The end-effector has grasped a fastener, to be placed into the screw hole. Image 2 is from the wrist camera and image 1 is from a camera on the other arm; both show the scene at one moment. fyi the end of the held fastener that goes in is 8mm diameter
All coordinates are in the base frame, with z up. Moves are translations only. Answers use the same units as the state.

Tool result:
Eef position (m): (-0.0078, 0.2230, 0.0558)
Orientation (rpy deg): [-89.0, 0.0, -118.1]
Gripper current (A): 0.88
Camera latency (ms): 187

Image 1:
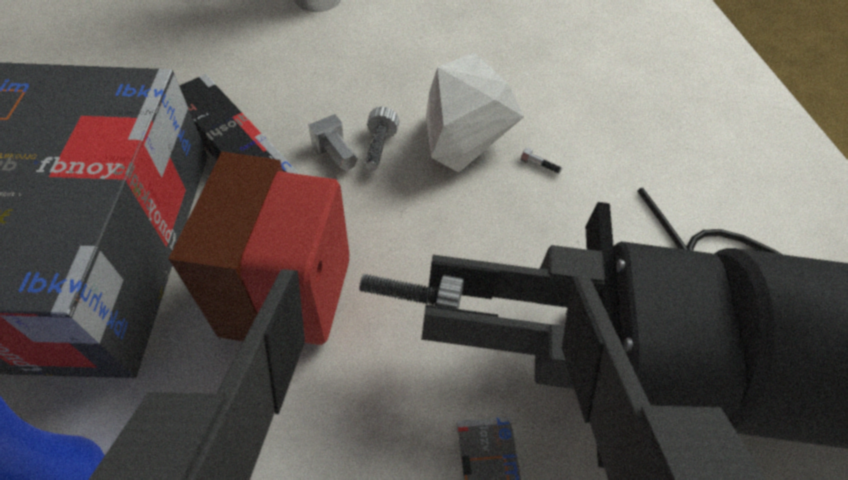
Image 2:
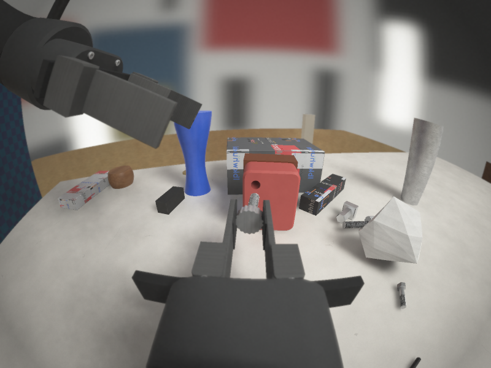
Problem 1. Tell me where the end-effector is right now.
(-0.0078, 0.2230, 0.0558)

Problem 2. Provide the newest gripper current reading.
0.88 A

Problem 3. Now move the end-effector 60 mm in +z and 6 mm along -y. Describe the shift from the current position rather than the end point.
(0.0000, -0.0060, 0.0600)
